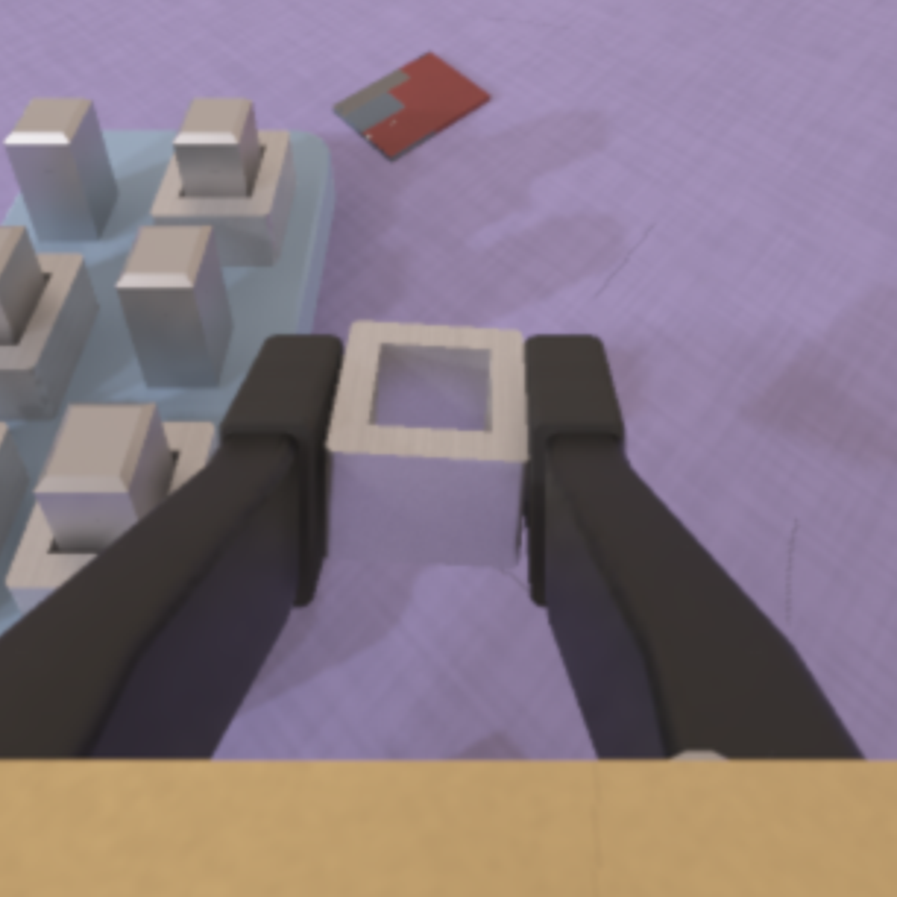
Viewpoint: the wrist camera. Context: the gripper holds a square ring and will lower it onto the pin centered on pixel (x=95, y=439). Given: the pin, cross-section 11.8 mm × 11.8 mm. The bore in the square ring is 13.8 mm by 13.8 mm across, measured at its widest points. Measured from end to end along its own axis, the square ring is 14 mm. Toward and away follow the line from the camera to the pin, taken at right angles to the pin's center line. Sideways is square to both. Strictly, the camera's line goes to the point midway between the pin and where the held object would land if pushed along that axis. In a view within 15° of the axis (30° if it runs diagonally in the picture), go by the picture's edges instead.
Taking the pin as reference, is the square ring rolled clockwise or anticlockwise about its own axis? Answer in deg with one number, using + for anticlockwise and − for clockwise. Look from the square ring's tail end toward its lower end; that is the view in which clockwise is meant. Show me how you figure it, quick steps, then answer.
Across its lower end, its midline runs from x=335, y=481 to x=516, y=490
Matched to the pin, that would run from x=335, y=481 to x=516, y=490
So it's rolled about 0°
Answer: 0
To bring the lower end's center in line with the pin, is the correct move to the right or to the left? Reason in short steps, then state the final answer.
Lower end at x=426, y=486, pin at x=95, y=439
Gap along the axis ≈ 4.2 mm
Pushed straight on, it lands at x=427, y=504
Its miss has a component of 313.5 px to the right
Scale that way ≈ 8.52 px/mm
Offset = 313.5 / 8.52 = 36.8 mm
Answer: Left
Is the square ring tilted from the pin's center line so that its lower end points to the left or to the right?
Left
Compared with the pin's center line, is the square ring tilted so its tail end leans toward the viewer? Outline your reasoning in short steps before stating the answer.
Lower end at x=426, y=486
10 mm back along its center line: x=431, y=415
If it were straight, that would be at x=422, y=438
The difference has a component of 20.7 px away from the viewer
At about 8.16 px/mm, that's 20.7 / 8.16 = 2.5 mm
Its tail end leans asin(2.5 / 10) = 14° that way, so its lower end points toward the viewer
Answer: No
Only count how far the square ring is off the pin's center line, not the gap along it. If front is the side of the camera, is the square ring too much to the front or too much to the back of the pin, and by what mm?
Too much to the front, 25.1 mm.
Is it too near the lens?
Yes
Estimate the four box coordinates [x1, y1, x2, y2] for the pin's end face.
[45, 405, 142, 476]
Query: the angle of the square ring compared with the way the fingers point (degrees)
77
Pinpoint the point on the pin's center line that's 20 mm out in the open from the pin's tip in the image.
x=59, y=343
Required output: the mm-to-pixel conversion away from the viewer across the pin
6.9
